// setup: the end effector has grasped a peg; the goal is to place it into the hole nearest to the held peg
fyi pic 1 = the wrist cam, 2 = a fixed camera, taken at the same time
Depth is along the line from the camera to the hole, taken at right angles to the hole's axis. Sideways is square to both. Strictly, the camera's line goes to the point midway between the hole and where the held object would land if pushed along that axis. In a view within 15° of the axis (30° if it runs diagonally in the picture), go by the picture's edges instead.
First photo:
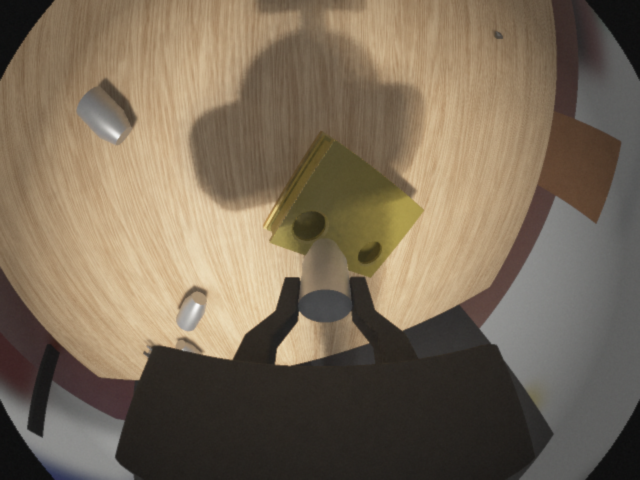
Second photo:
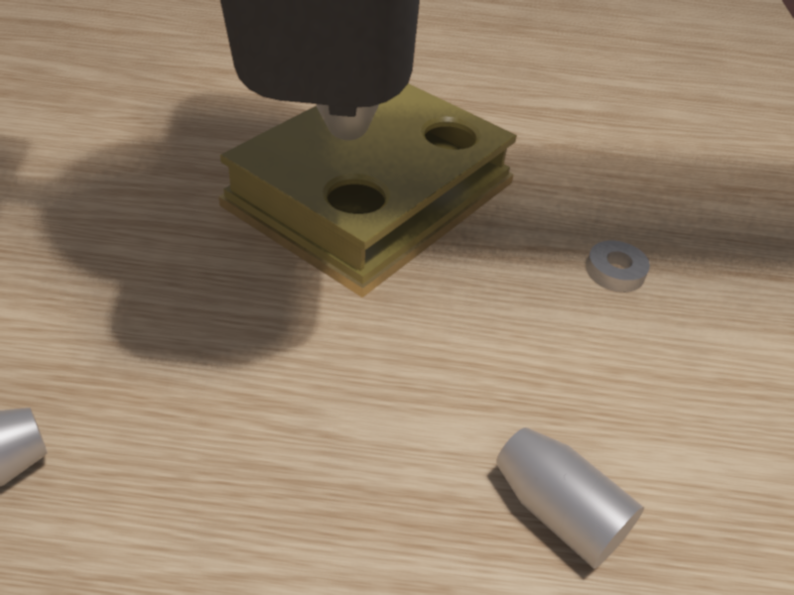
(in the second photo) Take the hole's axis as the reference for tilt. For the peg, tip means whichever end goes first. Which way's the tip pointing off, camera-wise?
Away from the camera.
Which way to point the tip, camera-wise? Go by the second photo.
Toward the camera.
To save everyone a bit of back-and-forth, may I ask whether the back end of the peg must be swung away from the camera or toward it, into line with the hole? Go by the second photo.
Away
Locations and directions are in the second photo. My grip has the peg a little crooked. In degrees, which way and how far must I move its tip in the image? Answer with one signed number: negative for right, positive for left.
2°
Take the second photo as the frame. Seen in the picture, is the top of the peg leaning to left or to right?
left
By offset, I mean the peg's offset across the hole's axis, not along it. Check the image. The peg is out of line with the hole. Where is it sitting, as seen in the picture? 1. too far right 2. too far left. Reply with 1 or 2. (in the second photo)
2
